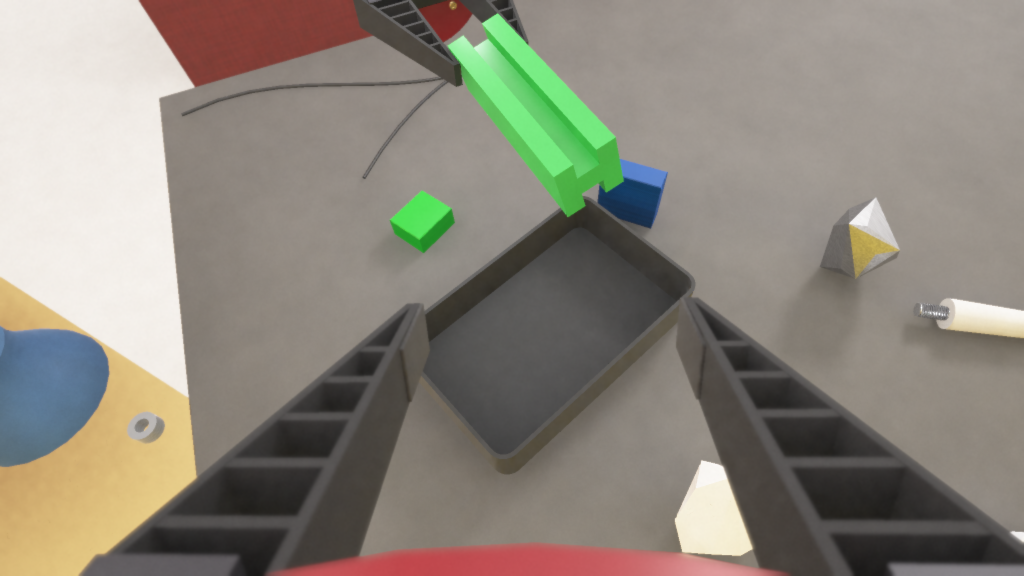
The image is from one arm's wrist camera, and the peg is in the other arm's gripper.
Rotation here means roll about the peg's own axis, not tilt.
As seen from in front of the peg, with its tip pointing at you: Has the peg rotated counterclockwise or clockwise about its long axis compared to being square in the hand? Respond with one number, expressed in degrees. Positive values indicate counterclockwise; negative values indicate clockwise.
17

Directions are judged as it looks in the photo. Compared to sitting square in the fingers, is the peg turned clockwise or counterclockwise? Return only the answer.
counterclockwise
